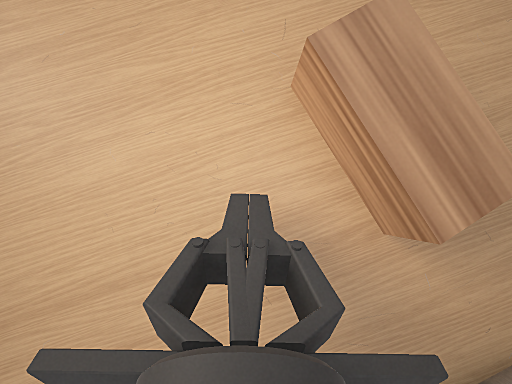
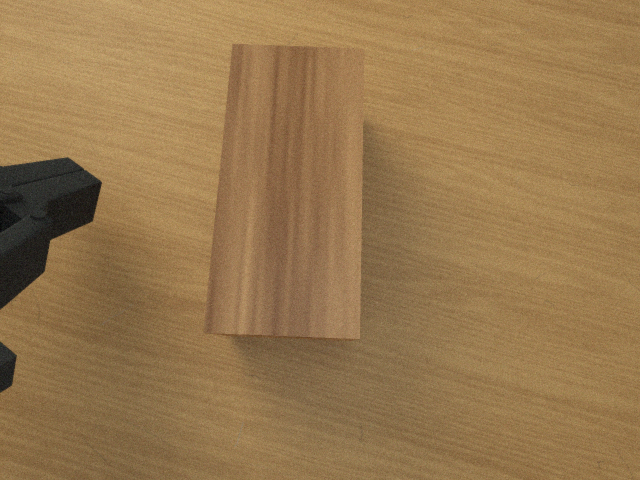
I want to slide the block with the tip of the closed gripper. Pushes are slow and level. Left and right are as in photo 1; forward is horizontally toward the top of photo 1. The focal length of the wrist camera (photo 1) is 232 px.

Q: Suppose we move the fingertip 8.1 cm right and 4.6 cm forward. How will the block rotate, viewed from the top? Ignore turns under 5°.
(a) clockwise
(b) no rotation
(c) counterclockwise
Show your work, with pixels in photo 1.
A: The push goes from [248, 209] to [384, 131].
In photo 1, it goes mostly right.
The center of mass is at [390, 126]. Projected to the push's height, it's at [385, 129].
The push's line passes through the center of mass.
Pushing right, through the center of mass, slides it with almost no turn.
Answer: b
